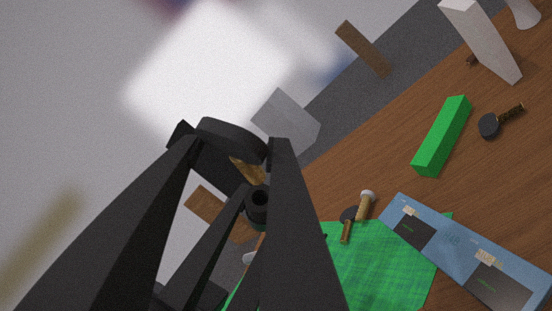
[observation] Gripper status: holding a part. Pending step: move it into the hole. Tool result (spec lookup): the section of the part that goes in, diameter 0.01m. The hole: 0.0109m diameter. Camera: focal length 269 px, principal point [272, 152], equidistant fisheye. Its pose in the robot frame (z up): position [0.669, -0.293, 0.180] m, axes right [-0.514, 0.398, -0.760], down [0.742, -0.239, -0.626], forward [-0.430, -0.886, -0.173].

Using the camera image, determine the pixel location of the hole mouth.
[260, 197]
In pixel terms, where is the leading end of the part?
[257, 177]
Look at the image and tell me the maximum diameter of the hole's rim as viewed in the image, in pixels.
17 px
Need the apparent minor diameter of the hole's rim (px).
16 px
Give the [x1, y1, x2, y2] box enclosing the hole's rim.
[251, 189, 268, 205]
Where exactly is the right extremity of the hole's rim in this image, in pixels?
[268, 196]
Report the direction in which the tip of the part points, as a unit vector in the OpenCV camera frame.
[0.21, 0.43, 0.88]
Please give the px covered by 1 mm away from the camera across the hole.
1.5
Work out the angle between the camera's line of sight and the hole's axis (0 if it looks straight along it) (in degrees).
21 degrees
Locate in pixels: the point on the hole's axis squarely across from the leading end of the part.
[257, 179]
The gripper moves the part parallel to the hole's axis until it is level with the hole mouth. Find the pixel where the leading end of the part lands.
[259, 195]
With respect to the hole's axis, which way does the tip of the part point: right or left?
Right
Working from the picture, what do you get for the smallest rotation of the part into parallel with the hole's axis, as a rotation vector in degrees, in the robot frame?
[-8, -5, 9]
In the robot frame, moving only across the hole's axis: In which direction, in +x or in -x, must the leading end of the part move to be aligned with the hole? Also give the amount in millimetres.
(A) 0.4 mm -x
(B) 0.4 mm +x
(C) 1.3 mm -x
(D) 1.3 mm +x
D
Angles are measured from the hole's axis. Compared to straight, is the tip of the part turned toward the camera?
No
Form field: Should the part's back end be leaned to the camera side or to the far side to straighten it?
The back end should be leaned 2° to the far side.
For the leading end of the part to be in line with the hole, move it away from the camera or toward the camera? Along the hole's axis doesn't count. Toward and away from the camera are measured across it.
Toward
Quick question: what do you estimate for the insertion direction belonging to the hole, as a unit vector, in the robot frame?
[0.00, -0.89, -0.46]
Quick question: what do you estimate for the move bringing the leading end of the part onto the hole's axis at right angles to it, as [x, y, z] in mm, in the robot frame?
[1.3, 0.5, -1.0]
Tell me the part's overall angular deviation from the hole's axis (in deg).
13 degrees
